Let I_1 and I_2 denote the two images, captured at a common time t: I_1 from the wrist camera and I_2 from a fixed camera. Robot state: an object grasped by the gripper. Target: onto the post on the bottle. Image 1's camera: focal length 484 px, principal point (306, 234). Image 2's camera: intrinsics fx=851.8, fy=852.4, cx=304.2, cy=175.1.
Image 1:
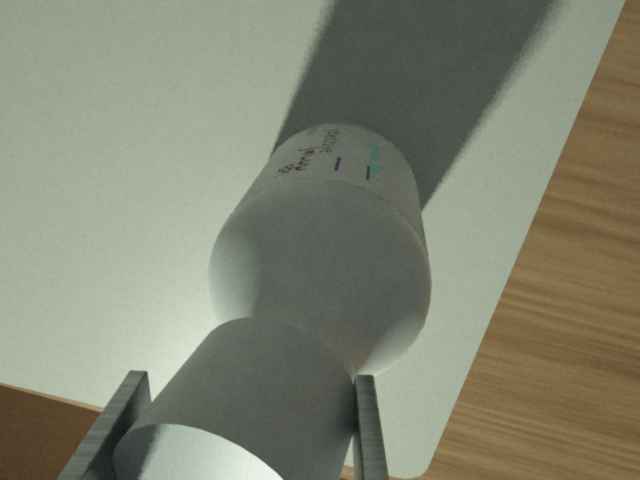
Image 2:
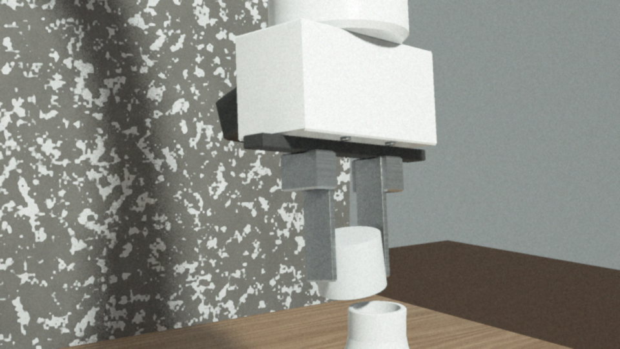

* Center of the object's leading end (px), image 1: (274, 389)
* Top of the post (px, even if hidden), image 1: (287, 414)
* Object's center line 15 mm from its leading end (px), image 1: (240, 452)
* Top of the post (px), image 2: (376, 307)
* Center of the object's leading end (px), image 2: (352, 288)
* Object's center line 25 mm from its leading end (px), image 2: (346, 237)
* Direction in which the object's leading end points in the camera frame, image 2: [0.13, 0.97, 0.19]
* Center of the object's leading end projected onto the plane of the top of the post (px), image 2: (352, 303)
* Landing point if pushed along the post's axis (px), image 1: (281, 363)
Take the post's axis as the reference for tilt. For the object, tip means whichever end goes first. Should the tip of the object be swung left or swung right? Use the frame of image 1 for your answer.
It should be swung left.
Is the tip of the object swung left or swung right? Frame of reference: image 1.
It's swung right.
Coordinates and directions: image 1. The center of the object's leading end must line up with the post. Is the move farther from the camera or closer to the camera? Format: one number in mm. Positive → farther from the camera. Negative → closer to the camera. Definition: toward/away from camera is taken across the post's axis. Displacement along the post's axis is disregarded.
+13
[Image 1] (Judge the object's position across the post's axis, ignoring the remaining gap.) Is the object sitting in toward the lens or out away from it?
in
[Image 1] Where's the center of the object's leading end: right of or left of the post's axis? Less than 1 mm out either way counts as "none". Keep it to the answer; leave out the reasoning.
Left
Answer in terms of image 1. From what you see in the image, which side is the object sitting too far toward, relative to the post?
The left
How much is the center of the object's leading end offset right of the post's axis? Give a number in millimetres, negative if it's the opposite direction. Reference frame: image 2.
-11
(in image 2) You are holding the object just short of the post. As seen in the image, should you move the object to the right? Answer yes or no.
Yes
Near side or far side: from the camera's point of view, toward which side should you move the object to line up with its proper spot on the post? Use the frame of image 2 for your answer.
Near side
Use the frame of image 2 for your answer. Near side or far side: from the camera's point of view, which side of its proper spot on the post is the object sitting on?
Far side
